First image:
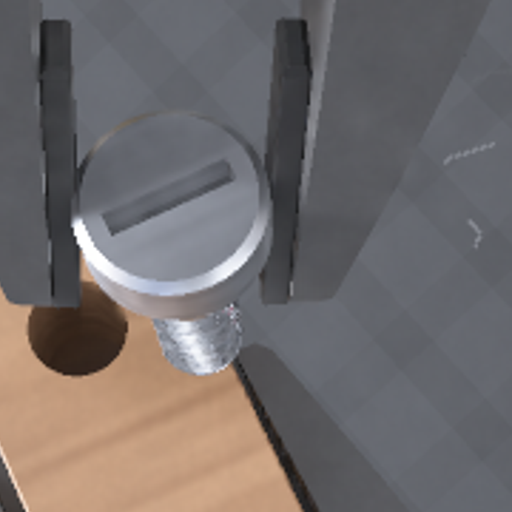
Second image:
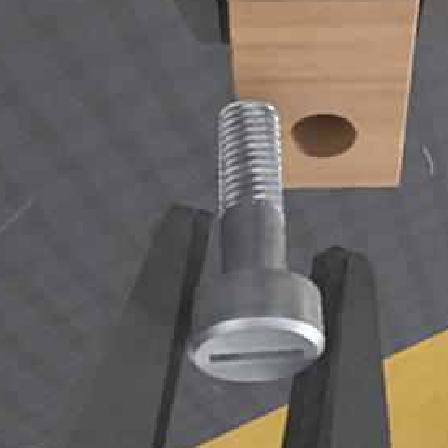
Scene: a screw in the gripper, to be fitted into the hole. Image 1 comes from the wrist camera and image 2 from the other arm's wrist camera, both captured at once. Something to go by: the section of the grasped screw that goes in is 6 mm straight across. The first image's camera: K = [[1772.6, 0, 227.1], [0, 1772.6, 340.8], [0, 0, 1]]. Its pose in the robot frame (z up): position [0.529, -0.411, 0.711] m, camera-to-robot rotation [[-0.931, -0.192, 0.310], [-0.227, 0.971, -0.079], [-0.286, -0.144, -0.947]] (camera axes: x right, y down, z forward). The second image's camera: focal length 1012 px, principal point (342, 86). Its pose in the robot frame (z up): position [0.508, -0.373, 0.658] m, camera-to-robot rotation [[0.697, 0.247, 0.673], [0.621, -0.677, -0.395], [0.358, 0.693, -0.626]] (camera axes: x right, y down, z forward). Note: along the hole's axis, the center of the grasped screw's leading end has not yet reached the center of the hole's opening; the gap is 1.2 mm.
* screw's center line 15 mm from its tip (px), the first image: (184, 262)
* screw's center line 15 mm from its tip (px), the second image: (252, 246)
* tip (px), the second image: (248, 116)
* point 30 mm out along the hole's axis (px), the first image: (37, 174)
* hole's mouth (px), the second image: (322, 136)
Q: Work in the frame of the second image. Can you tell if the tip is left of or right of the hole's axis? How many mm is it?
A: 7.6 mm left
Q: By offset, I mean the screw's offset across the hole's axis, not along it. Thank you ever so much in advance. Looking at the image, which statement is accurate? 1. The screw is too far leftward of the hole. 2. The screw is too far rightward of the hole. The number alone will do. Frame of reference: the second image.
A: 1
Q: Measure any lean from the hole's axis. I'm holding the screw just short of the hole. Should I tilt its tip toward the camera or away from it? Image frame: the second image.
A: Away from the camera.
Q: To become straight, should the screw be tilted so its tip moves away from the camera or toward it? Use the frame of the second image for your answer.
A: It should be tilted so its tip moves away from the camera.
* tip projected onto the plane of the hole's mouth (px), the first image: (201, 341)
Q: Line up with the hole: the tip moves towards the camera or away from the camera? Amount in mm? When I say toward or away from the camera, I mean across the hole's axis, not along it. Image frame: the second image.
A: 4.6 mm away
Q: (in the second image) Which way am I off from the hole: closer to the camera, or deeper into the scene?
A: Closer to the camera.
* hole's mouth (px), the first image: (77, 327)
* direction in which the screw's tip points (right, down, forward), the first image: [0.06, 0.31, 0.95]
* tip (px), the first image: (201, 336)
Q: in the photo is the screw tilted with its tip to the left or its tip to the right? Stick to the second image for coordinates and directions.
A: left
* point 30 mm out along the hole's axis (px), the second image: (334, 407)
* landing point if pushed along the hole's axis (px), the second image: (248, 107)
